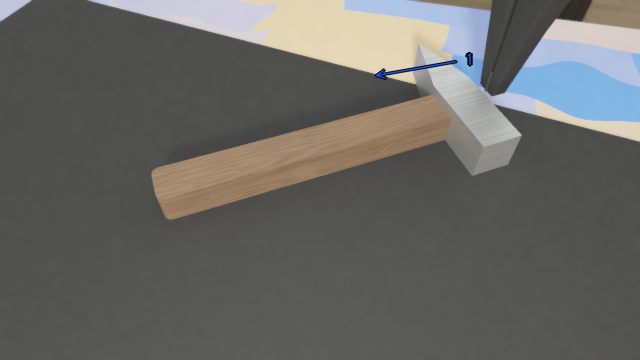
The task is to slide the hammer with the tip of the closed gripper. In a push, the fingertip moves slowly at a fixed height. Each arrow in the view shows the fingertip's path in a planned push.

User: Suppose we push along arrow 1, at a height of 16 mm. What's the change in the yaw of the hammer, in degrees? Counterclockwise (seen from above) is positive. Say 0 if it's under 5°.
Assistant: 37
